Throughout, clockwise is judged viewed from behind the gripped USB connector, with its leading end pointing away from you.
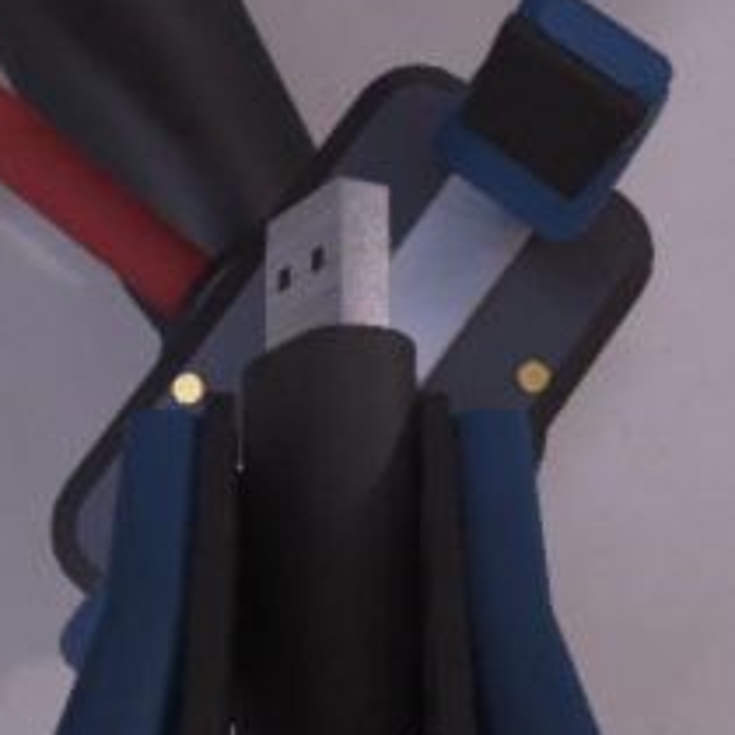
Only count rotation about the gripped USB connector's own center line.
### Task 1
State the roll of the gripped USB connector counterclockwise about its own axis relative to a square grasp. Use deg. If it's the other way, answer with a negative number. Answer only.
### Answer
-29
